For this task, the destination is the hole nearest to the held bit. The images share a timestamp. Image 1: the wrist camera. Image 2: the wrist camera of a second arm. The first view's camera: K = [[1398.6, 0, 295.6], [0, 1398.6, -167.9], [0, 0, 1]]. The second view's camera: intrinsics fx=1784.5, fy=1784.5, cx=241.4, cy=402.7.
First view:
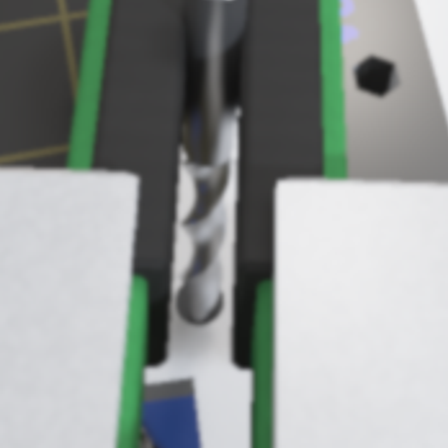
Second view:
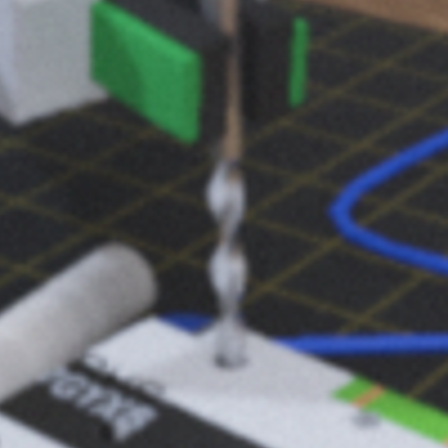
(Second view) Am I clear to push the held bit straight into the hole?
Yes. It's lined up and straight, so guide it straight in.
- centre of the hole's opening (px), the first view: [199, 301]
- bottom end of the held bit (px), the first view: [198, 300]
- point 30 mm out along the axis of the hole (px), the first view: [206, 155]
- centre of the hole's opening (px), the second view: [230, 360]
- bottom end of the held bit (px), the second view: [230, 359]
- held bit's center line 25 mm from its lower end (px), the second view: [225, 199]
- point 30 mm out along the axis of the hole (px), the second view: [225, 166]
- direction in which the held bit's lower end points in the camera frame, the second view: [0.02, 0.84, 0.54]
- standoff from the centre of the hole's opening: 0.2 mm
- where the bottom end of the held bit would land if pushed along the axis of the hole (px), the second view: [230, 360]
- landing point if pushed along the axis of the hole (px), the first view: [198, 300]
